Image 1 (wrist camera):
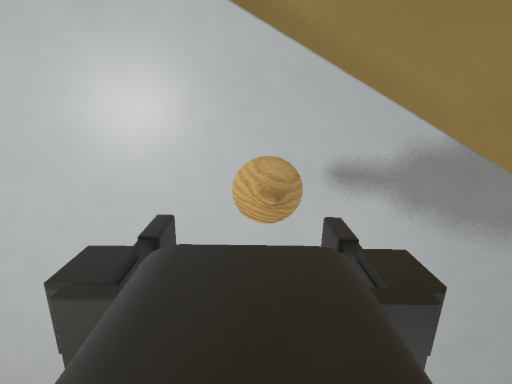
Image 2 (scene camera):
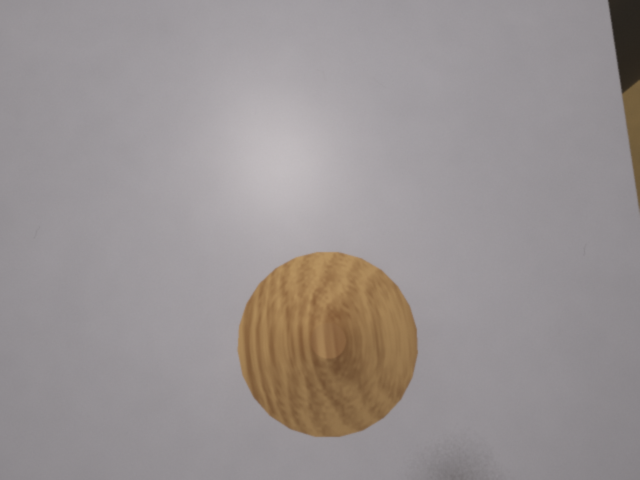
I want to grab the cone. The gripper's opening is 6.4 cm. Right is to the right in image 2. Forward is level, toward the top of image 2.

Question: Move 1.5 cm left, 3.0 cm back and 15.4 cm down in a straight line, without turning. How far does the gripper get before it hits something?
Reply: All the way
